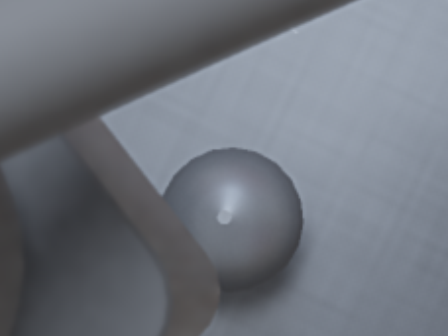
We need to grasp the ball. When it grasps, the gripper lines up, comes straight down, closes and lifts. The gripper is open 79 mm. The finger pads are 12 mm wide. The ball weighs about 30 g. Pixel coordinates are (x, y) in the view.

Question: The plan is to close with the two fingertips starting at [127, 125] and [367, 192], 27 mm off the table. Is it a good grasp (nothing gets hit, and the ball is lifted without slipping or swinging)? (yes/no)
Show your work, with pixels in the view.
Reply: Way in: clear.
The fingers overlap it by 14 mm from their tips.
They meet a corner or a slope.
That's too steep for friction to hold.
Answer: no
